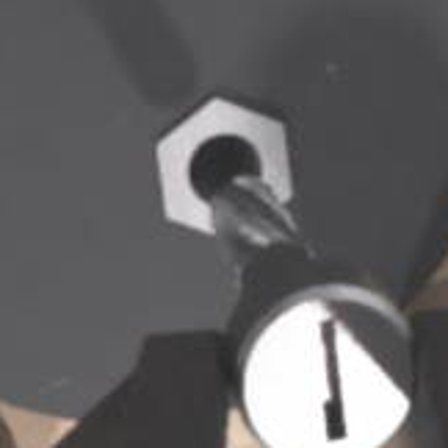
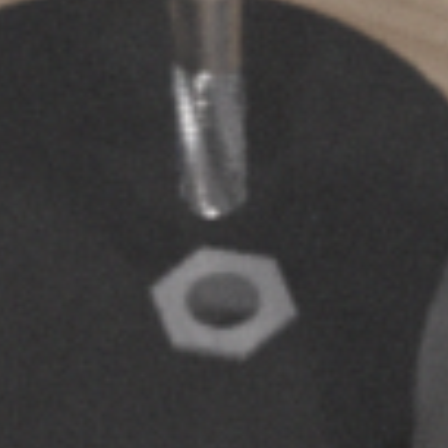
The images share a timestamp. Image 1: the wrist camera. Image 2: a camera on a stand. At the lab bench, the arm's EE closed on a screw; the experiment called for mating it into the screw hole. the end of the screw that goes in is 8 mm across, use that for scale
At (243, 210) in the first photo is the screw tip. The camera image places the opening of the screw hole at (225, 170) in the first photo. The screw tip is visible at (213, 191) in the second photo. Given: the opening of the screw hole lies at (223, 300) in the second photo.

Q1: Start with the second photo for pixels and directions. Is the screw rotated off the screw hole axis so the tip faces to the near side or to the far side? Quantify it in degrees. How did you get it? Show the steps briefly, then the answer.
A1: Tip at (213, 191)
30 mm back along its center line: (205, 16)
If it were straight, that would be at (203, 9)
The difference has a component of 7.6 px to the near side
At about 6.19 px/mm, that's 7.6 / 6.19 = 1.2 mm
Its tail end leans asin(1.2 / 30) = 2° that way, so its tip points to the far side
Answer: far side, 2°
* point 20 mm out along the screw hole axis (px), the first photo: (249, 209)
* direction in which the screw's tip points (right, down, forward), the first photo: [-0.20, -0.14, 0.97]
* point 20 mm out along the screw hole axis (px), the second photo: (218, 189)
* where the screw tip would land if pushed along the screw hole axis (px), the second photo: (218, 301)
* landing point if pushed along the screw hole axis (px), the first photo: (220, 171)
